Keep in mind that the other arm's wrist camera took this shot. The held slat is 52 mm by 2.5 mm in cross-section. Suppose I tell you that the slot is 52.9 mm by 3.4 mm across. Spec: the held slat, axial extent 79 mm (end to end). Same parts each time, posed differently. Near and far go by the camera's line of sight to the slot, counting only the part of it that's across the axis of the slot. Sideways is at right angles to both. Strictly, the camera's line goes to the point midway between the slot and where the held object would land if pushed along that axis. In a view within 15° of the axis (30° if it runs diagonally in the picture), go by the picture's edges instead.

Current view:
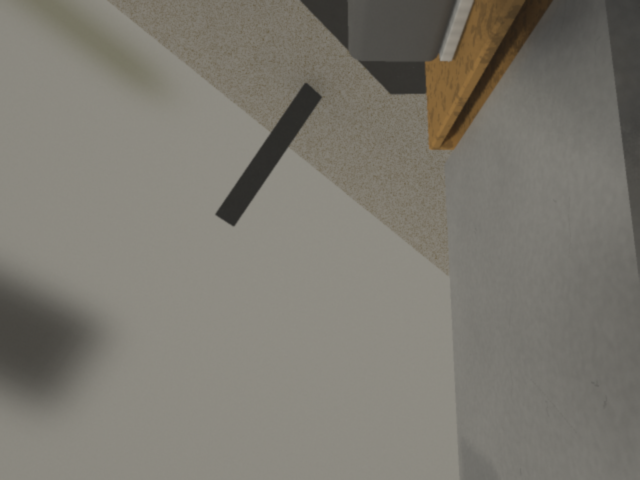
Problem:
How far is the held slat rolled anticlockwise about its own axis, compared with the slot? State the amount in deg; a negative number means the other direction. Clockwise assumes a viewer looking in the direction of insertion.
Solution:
0.0
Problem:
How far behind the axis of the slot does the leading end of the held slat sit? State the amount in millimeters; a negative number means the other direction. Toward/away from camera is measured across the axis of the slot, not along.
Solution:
0.1
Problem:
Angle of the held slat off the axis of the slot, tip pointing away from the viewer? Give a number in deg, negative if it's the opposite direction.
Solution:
0.2
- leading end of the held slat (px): (499, 94)
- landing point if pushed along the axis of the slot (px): (497, 72)

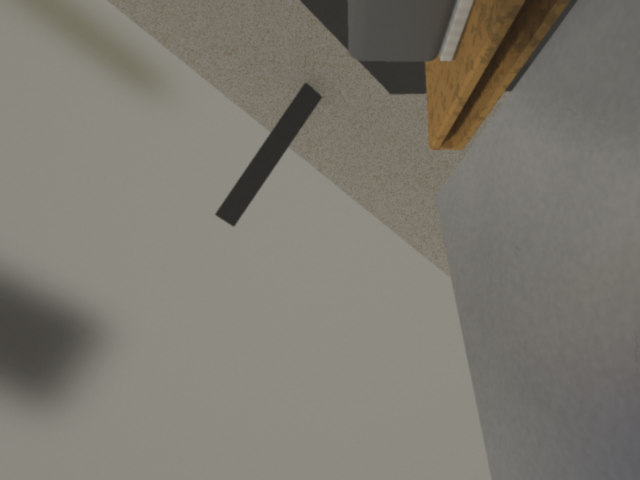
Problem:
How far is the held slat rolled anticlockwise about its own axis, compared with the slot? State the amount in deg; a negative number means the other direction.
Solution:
-10.5
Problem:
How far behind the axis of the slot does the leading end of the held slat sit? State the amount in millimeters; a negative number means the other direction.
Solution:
-12.1
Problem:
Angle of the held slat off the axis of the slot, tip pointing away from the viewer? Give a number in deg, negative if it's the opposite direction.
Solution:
10.7
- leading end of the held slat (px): (537, 70)
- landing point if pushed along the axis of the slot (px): (531, 8)

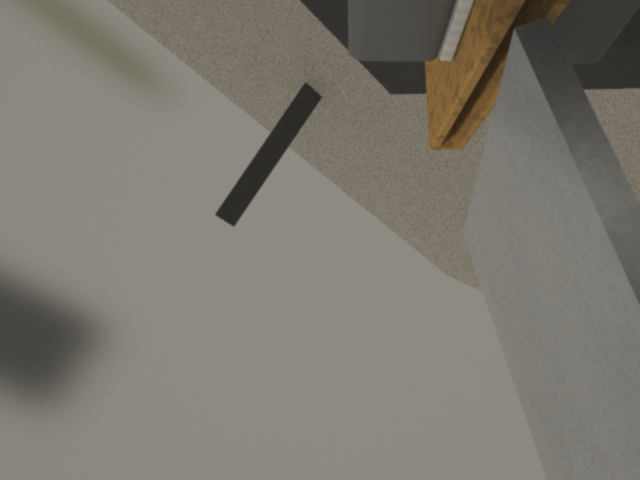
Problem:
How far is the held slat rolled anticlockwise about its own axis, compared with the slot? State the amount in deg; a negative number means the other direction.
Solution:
9.6
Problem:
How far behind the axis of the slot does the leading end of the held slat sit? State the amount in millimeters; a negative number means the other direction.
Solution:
-1.6
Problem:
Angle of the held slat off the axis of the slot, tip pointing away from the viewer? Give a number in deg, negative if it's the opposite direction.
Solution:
3.9
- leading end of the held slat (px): (487, 169)
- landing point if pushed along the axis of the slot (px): (480, 69)

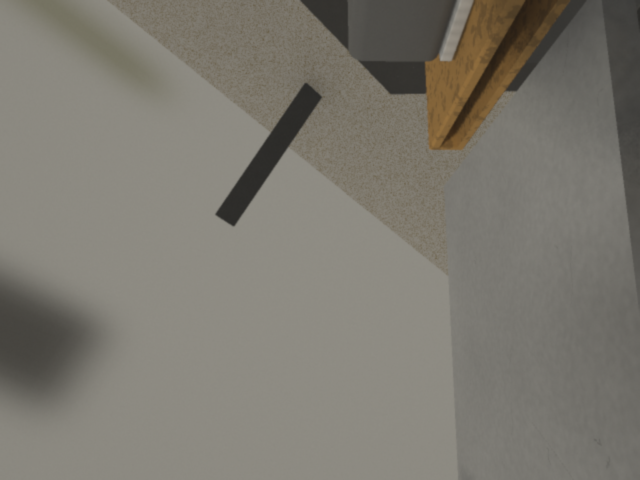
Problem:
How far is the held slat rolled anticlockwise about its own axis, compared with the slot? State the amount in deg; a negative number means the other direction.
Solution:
0.0
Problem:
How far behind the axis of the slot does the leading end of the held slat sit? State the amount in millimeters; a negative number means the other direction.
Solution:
0.0
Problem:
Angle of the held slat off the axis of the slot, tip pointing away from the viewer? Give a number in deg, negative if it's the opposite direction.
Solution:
0.0
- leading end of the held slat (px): (499, 124)
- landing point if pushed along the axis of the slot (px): (495, 72)

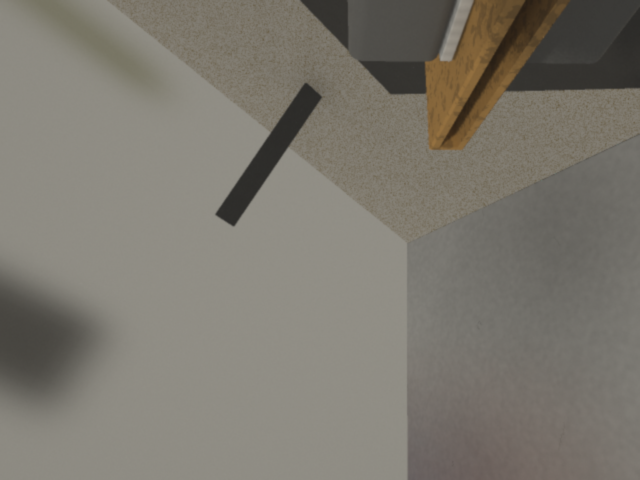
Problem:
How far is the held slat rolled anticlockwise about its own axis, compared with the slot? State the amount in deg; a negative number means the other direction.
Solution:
-26.0
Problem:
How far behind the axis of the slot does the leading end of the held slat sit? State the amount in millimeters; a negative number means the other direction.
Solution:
1.8
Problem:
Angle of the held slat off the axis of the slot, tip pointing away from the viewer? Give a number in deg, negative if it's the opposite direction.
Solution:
9.2
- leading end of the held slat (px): (533, 188)
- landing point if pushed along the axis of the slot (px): (523, 74)

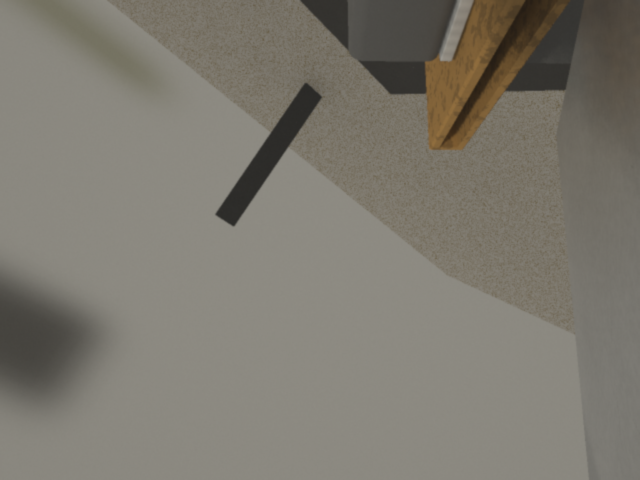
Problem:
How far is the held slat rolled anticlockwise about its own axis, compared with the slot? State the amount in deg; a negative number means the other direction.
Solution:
20.3
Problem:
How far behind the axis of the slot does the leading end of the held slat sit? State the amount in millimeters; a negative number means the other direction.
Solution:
-12.1
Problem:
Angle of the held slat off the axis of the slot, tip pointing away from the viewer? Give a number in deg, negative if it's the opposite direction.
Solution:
0.0
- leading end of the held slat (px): (590, 33)

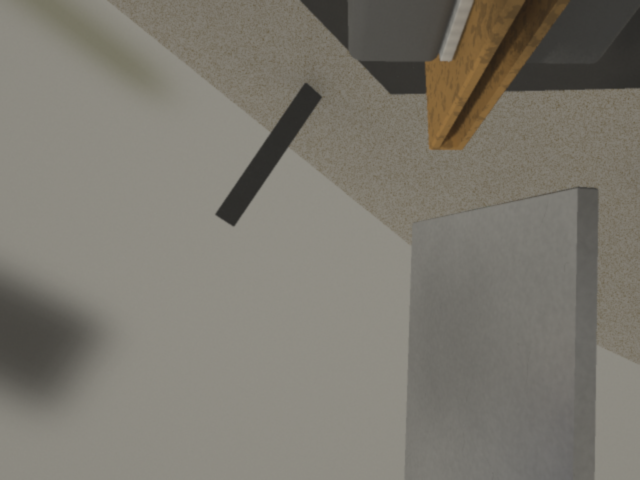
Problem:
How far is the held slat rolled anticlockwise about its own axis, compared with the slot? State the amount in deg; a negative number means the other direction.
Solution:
-10.3
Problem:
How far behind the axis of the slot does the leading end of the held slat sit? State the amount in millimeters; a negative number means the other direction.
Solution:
16.4
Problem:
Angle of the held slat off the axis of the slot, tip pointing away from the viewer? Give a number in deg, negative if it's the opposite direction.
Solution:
-6.9
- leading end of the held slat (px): (474, 210)
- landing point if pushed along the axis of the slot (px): (469, 126)

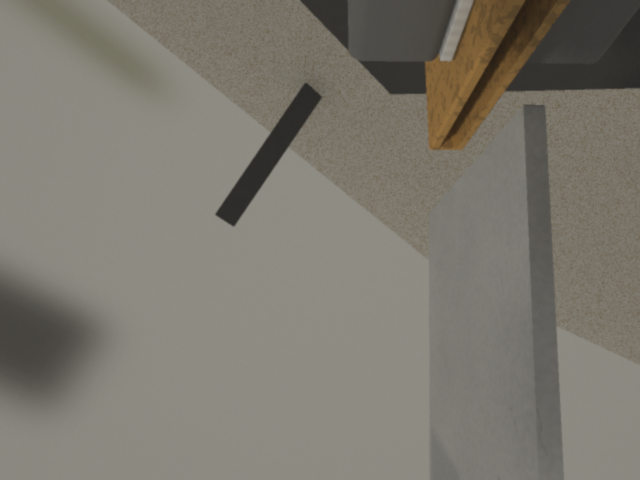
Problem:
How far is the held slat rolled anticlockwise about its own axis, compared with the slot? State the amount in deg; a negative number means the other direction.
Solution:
-0.6
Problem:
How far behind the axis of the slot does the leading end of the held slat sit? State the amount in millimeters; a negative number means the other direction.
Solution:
18.4
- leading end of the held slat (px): (468, 175)
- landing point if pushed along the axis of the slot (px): (466, 131)
